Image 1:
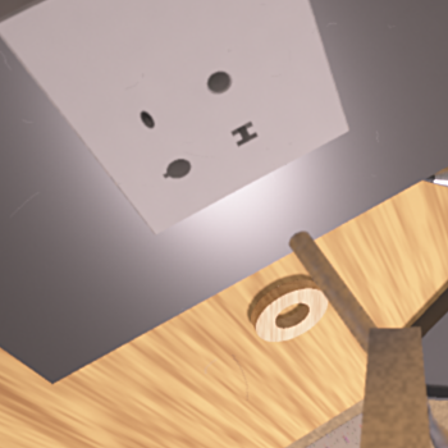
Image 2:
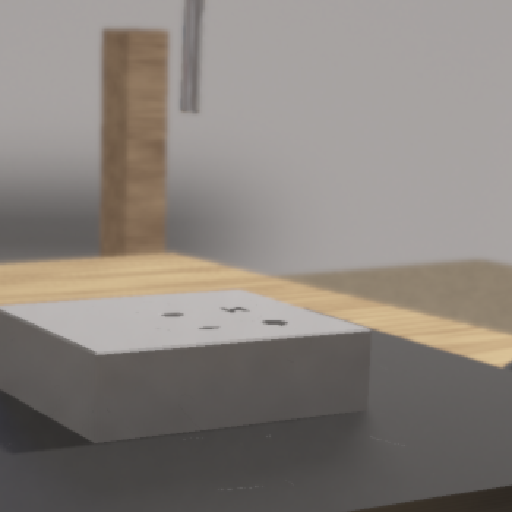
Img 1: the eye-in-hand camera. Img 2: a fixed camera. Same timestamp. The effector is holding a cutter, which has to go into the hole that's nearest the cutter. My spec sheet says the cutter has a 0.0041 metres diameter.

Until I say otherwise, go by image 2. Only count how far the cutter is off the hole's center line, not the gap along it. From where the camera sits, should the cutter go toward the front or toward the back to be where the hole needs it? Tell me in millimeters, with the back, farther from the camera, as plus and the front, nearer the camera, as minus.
+1.4 mm
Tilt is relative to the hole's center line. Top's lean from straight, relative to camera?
5° away from the camera.
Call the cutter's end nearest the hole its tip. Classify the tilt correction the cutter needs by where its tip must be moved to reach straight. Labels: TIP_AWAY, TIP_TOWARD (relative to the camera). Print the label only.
TIP_AWAY
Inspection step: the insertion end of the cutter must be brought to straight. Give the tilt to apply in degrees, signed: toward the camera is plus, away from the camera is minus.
-5°
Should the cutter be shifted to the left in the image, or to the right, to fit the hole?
It should be shifted to the left.
